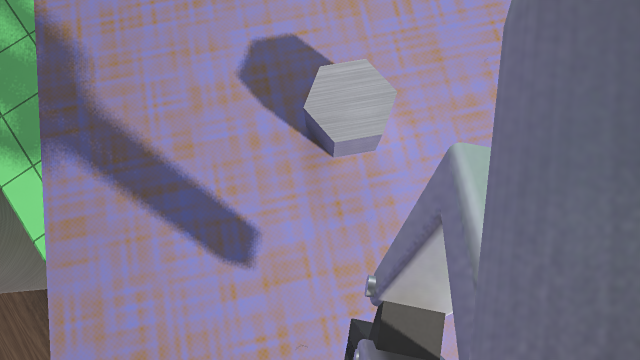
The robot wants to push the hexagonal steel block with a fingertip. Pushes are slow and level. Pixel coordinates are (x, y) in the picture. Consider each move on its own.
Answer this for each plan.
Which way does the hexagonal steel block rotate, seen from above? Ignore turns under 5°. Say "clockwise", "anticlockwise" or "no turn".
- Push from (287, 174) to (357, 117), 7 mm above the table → anticlockwise
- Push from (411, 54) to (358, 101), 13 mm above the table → no turn
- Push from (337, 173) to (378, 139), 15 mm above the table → anticlockwise
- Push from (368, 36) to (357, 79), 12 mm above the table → no turn
